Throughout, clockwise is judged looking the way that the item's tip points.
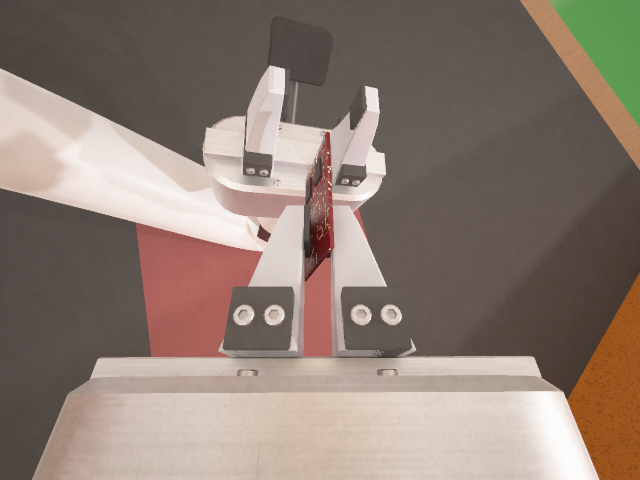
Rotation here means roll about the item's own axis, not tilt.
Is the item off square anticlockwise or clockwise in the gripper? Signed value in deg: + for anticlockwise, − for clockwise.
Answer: -19
